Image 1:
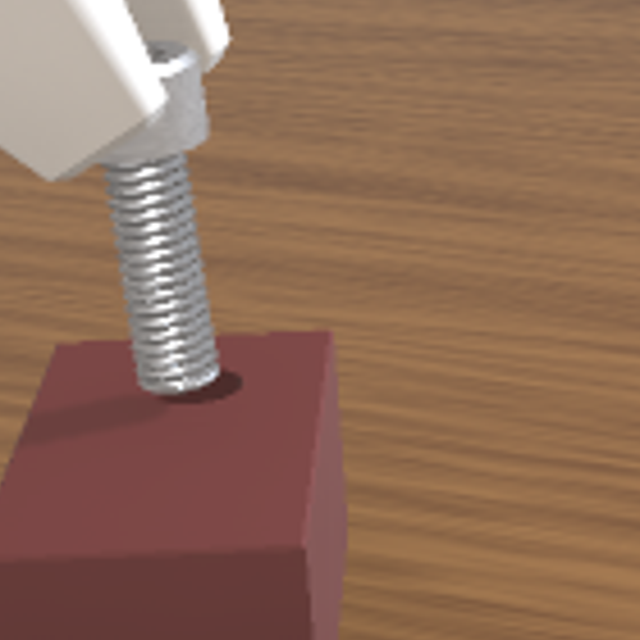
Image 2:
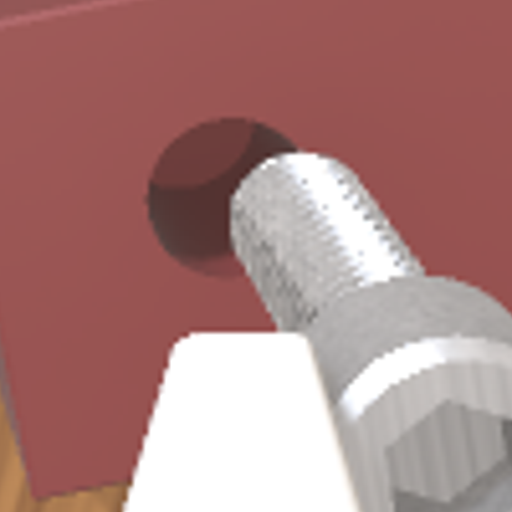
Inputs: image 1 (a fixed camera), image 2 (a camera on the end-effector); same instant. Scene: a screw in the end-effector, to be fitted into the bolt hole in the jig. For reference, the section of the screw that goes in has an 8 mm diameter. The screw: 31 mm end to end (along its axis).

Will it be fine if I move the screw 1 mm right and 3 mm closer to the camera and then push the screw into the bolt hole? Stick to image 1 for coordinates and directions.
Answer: No. That move goes the wrong way. Swing the screw's rear end 3° right, pivoting on its tip. Move the screw 1 mm right and 3 mm farther from the camera. Then guide it straight in.
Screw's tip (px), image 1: (179, 378)
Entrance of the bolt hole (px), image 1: (194, 385)
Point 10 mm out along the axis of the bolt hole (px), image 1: (185, 287)
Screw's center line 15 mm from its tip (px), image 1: (155, 228)
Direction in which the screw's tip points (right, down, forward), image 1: [0.12, 0.88, 0.46]
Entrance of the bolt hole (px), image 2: (230, 198)
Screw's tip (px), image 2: (297, 216)
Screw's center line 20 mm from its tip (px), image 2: (392, 368)
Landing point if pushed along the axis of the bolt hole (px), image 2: (289, 204)
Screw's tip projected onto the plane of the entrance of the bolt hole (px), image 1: (181, 398)
